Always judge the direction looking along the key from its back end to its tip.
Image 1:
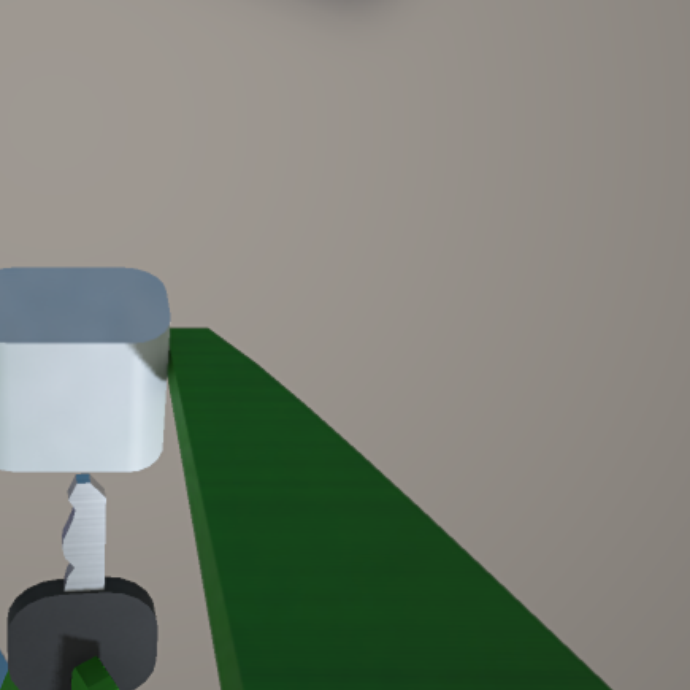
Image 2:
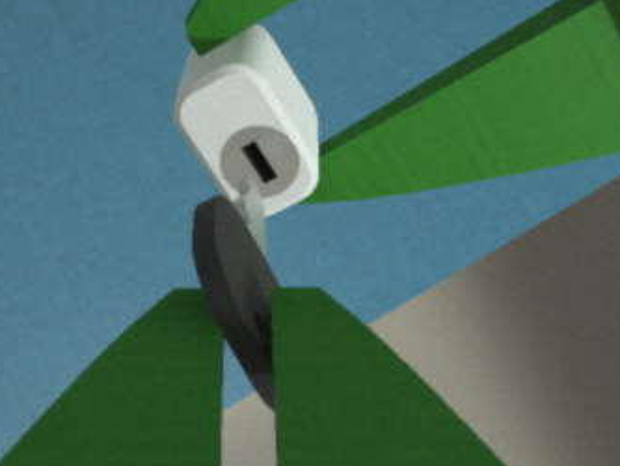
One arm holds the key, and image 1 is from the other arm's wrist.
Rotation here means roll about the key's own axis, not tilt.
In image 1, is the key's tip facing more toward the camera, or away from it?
Toward

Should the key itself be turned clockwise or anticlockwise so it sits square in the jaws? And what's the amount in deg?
26° clockwise
